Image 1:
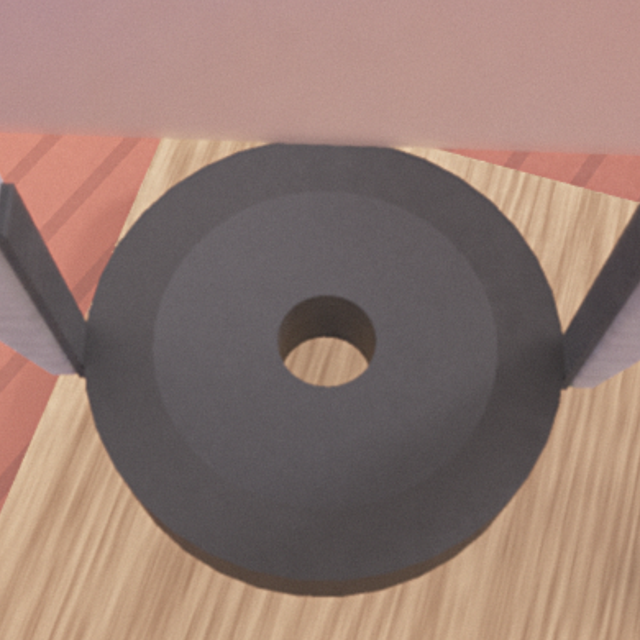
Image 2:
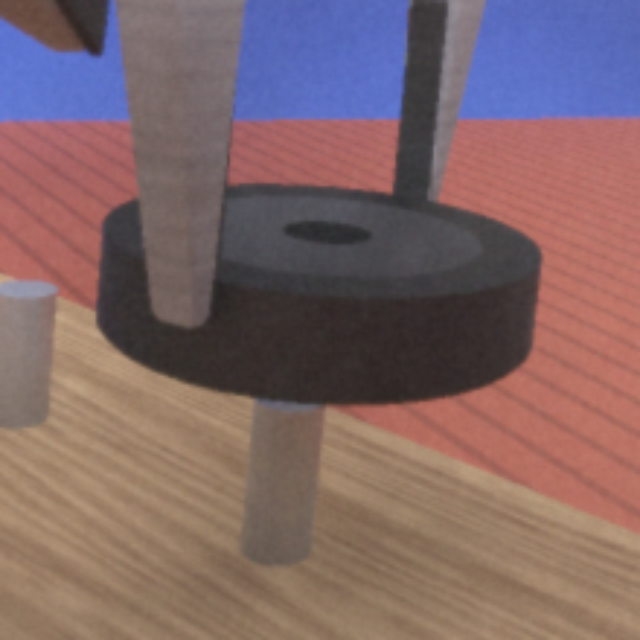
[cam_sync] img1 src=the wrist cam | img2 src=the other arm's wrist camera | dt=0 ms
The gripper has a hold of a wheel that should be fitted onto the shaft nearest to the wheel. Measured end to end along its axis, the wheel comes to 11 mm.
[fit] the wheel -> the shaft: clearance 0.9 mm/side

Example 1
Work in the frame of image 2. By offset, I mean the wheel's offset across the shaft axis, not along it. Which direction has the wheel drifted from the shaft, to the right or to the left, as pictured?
It has drifted to the right.
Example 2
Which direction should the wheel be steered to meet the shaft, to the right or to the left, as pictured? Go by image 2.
It should be steered to the left.
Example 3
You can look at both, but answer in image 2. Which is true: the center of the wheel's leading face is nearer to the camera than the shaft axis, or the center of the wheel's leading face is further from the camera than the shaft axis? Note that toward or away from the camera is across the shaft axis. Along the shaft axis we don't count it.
nearer
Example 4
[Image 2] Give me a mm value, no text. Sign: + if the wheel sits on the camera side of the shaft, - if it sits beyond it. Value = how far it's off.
4.1
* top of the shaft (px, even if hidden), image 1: (304, 439)
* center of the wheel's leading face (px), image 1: (325, 378)
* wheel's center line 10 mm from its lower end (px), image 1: (326, 345)
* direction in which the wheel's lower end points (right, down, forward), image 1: [-0.05, 0.36, 0.93]
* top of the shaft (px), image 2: (290, 397)
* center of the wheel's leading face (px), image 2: (318, 327)
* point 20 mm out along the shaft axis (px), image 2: (304, 236)
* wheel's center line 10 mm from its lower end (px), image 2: (326, 244)
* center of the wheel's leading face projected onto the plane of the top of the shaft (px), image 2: (310, 412)
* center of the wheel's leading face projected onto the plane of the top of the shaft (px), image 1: (325, 408)
